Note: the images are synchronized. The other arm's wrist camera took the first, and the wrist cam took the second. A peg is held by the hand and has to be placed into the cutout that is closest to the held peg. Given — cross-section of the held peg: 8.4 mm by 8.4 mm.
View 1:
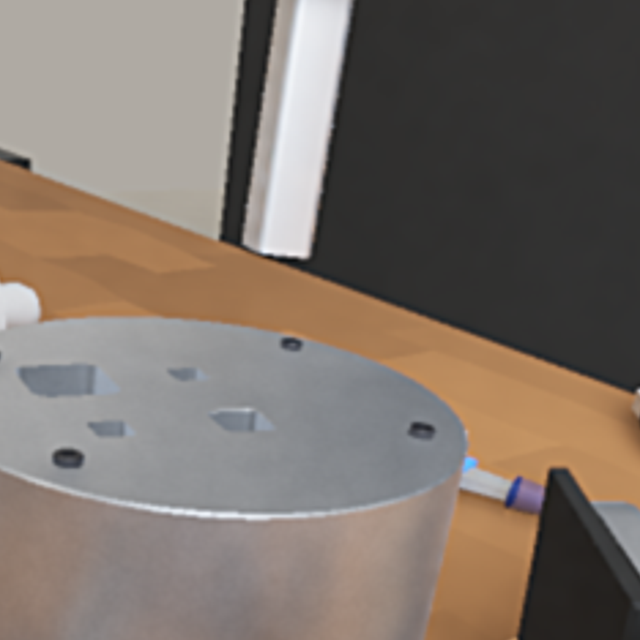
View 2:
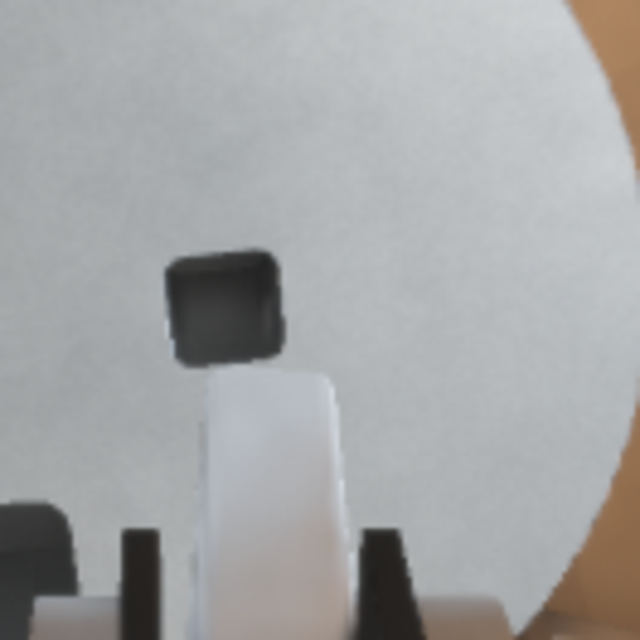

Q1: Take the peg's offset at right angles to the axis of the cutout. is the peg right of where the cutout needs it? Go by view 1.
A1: yes
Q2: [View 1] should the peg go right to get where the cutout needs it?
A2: no
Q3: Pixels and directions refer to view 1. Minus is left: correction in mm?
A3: -1.9 mm
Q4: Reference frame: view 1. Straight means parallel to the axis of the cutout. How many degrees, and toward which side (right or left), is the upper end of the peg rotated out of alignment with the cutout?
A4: 2° to the right
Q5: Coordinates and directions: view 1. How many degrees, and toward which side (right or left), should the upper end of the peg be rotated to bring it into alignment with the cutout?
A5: 2° to the left
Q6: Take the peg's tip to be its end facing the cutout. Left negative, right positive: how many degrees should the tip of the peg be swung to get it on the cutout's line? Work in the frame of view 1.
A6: 2°
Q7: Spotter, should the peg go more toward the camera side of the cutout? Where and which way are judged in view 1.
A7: No
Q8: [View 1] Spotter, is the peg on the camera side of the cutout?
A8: Yes
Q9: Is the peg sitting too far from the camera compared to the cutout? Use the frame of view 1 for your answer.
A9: No
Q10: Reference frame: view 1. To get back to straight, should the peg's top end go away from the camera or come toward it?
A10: Toward
